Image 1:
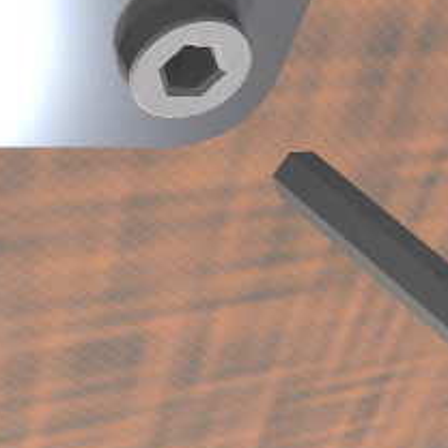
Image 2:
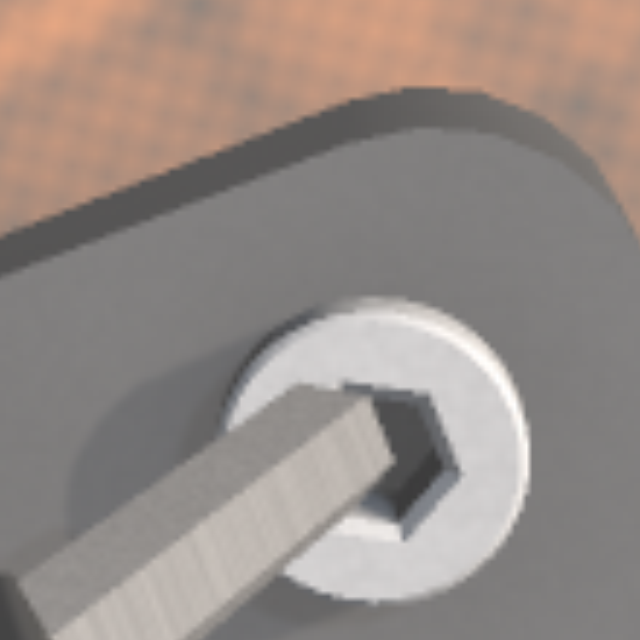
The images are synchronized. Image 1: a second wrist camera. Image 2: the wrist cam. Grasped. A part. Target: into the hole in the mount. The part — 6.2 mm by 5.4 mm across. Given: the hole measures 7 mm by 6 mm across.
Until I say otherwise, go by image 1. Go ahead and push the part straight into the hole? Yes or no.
No. Tilt the part's back end 13° to the left and 8° away from the viewer, pivoting on its tip. Move the part 3.9 mm to the left and 3.1 mm toward the viewer. Then push it straight in.
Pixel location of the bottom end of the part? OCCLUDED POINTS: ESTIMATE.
(293, 172)
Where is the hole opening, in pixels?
(193, 70)
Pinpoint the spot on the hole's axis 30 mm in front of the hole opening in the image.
(301, 258)
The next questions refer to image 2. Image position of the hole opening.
(370, 461)
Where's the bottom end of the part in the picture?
(326, 445)
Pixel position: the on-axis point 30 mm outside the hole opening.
(377, 619)
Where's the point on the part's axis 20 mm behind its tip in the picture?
(187, 553)
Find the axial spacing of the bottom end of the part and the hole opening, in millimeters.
17.3 mm
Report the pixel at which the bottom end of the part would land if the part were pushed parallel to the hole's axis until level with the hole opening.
(327, 370)
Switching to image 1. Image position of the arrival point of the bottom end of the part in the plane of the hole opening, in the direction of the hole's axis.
(233, 70)
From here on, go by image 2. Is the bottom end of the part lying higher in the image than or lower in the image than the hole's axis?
Higher
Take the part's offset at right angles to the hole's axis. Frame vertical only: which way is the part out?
Toward the top
